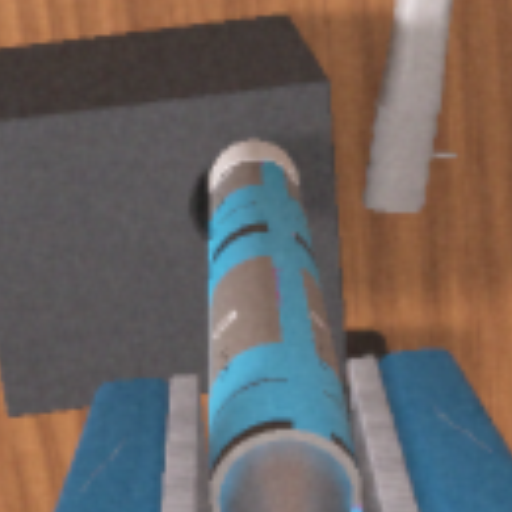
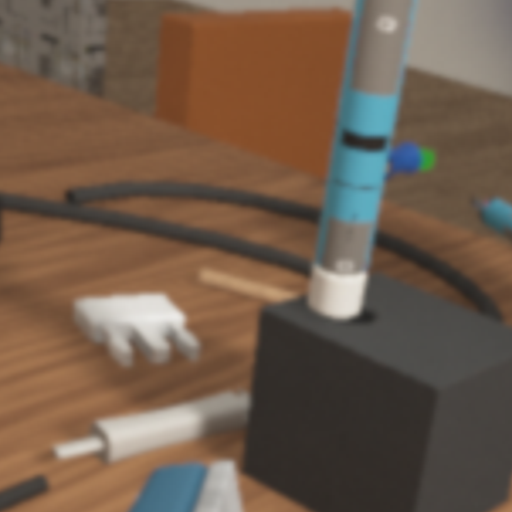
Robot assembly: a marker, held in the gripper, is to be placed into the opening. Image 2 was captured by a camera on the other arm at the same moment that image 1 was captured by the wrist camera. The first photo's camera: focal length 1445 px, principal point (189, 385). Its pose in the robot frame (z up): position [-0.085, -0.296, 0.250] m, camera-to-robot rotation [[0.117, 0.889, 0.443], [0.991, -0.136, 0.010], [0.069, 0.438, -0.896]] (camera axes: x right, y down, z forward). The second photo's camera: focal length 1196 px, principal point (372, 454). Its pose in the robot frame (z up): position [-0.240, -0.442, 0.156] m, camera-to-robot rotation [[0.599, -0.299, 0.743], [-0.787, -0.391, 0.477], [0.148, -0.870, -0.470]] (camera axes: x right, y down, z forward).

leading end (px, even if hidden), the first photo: (253, 181)
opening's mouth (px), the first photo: (240, 204)
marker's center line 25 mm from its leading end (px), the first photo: (258, 231)
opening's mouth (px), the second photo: (348, 312)
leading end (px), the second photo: (333, 308)
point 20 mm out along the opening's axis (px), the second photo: (360, 234)
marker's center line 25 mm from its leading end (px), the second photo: (349, 213)
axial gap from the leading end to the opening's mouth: 1.1 mm
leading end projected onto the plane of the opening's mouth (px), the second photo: (332, 312)
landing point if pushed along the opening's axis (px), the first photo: (252, 179)

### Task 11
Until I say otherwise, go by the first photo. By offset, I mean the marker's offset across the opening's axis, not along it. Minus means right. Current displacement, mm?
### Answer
-2.9 mm

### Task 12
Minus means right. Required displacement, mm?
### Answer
2.9 mm

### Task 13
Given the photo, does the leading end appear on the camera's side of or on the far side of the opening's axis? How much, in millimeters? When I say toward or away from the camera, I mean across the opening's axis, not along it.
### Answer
3.2 mm to the camera's side

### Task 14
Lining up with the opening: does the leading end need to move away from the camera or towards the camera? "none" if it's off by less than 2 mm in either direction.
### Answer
away

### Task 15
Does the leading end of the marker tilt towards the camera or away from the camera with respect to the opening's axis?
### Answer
away

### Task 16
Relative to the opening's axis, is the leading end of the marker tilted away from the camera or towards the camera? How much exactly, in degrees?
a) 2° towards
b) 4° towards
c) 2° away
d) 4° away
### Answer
d

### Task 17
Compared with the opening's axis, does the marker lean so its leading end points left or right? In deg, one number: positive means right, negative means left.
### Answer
4

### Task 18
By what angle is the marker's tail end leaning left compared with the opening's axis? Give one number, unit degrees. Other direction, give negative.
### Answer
4

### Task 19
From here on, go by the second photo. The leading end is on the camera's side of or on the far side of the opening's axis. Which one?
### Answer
camera's side

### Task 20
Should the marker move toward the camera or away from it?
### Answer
away

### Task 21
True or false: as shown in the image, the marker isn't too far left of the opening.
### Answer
False

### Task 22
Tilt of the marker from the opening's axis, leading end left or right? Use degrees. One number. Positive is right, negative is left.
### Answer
-1
